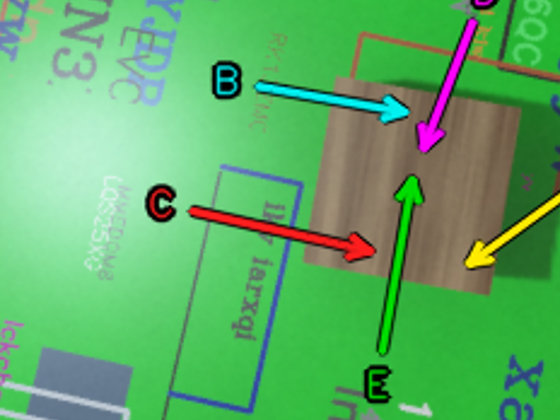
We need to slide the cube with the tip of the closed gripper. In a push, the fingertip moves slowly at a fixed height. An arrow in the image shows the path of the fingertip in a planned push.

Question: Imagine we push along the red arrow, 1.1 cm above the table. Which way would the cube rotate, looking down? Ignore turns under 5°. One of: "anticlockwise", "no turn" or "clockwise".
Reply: anticlockwise
